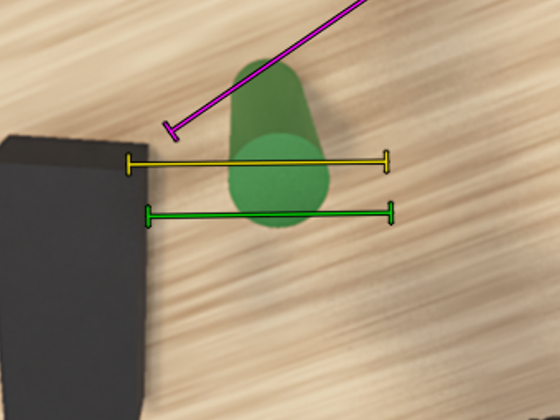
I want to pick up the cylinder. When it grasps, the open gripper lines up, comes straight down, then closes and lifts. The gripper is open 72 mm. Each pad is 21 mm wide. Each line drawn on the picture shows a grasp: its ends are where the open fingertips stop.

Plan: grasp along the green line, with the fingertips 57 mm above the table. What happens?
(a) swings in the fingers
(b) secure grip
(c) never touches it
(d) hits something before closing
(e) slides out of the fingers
e
